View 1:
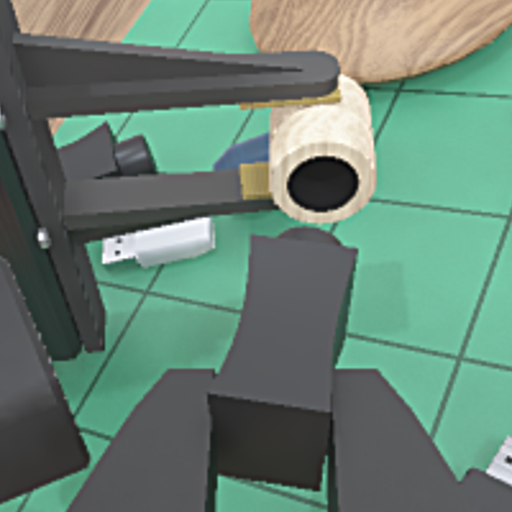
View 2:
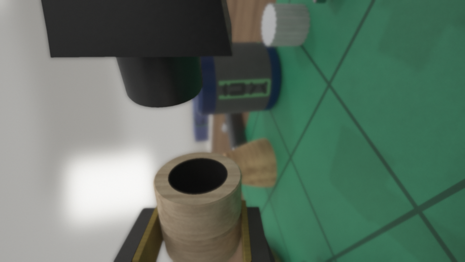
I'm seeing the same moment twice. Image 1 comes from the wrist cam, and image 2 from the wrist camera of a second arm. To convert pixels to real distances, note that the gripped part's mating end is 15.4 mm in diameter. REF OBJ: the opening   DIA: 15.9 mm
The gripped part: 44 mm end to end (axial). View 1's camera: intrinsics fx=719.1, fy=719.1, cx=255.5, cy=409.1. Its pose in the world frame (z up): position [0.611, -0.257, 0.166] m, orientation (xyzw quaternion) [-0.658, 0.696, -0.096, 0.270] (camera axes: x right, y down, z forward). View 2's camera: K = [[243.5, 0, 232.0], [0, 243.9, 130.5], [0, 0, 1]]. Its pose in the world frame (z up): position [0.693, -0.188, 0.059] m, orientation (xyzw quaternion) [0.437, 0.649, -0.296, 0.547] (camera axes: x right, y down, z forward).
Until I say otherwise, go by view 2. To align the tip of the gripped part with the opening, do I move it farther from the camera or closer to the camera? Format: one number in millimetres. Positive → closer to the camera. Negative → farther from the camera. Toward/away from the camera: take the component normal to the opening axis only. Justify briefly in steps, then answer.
View 2: leading end at (166, 89), opening at (198, 174)
View 1: leading end at (309, 253), opening at (322, 185)
Let g be the gap along the axis, d the offset away from view 2's camera, and s the offset to the right in view 2
s ≈ -5.2 mm
In view 2 it looks 18.0 mm out along the axis: 0.8 g + 0.6 d + 0.03 s = 18.0
In view 1 it looks -3.3 mm across the axis (right is positive): 0.99 d + 0.12 s = -3.3
Solving: g = 24.7 mm, d = -2.7 mm
Answer: -2.7
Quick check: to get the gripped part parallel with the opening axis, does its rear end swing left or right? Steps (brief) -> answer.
Leading end at (166, 89)
10 mm back along its center line: (156, 40)
If it were straight, that would be at (159, 38)
The difference has a component of 2.2 px left
At about 5.55 px/mm, that's 2.2 / 5.55 = 0.4 mm
Its rear end leans asin(0.4 / 10) = 2° that way, so its leading end points right
Answer: right
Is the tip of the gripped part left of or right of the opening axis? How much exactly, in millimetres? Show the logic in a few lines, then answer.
Leading end at (166, 89), opening at (198, 174)
Gap along the axis ≈ 24.7 mm
Pushed straight in, it lands at (178, 183)
Its miss has a component of 20.4 px left
Scale that way ≈ 3.9 px/mm
Offset = 20.4 / 3.9 = 5.2 mm
Answer: 5.2 mm left
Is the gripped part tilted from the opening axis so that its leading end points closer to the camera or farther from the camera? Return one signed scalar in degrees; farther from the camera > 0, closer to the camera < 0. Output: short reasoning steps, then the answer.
Leading end at (166, 89)
10 mm back along its center line: (156, 40)
If it were straight, that would be at (159, 38)
The difference has a component of 1.1 px closer to the camera
At about 0.68 px/mm, that's 1.1 / 0.68 = 1.6 mm
Its rear end leans asin(1.6 / 10) = 9° that way, so its leading end points farther from the camera
Answer: 9
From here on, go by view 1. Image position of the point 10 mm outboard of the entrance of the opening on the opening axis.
(324, 217)
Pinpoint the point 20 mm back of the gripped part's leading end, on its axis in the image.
(292, 333)
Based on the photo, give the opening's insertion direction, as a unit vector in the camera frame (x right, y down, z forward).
[0.02, -0.85, 0.52]
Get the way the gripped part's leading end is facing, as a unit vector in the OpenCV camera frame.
[0.19, -0.84, 0.51]
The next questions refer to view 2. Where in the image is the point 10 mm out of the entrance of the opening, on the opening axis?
(195, 141)
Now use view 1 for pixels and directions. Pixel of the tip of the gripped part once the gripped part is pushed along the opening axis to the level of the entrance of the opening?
(306, 168)
